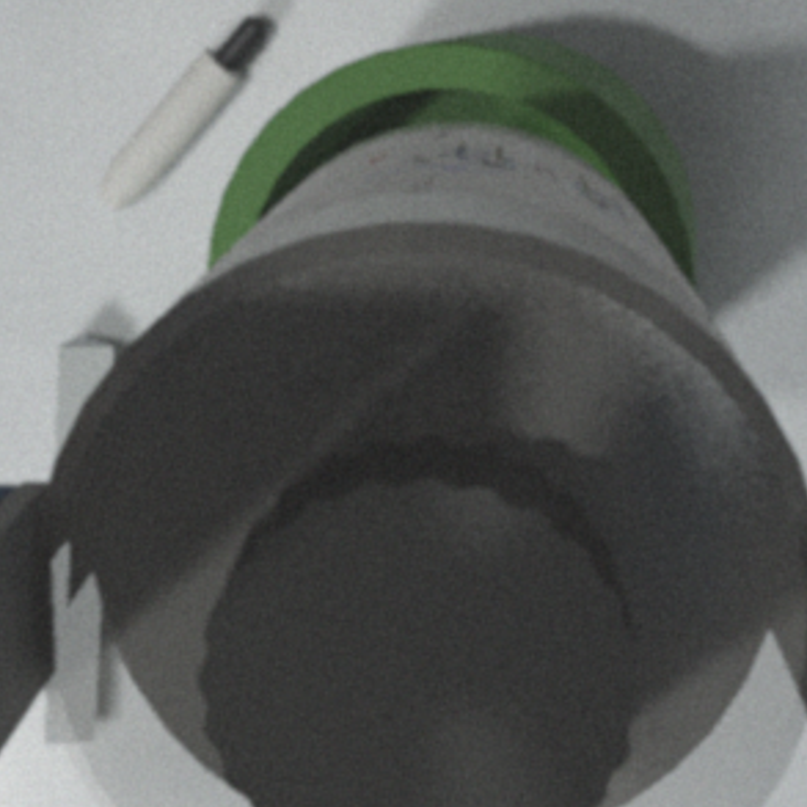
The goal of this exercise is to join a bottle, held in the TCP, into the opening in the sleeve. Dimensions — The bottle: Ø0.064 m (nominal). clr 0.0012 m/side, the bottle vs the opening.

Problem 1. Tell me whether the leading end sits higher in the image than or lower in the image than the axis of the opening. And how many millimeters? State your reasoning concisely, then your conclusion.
Leading end at (457, 348), opening at (445, 299)
Gap along the axis ≈ 31.0 mm
Pushed straight in, it lands at (483, 310)
Its miss has a component of 10.0 px down in the image
Scale that way ≈ 6.15 px/mm
Offset = 10.0 / 6.15 = 1.6 mm
Final answer: 1.6 mm lower
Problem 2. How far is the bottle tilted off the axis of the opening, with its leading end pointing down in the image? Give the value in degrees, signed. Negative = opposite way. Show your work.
Leading end at (457, 348)
50 mm back along its center line: (447, 434)
If it were straight, that would be at (398, 435)
The difference has a component of 2.2 px up in the image
At about 8.4 px/mm, that's 2.2 / 8.4 = 0.3 mm
Its back end leans asin(0.3 / 50) = 0° that way
Final answer: 0
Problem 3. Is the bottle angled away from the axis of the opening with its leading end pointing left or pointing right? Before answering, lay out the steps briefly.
Leading end at (457, 348)
50 mm back along its center line: (447, 434)
If it were straight, that would be at (398, 435)
The difference has a component of 49.4 px right
At about 8.57 px/mm, that's 49.4 / 8.57 = 5.8 mm
Its back end leans asin(5.8 / 50) = 7° that way, so its leading end points left
Final answer: Left
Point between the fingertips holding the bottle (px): (430, 590)
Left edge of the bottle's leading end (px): (250, 347)
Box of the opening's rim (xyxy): [246, 88, 651, 495]
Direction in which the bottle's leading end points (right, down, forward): [0.03, -0.29, 0.96]
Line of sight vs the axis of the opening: 13°
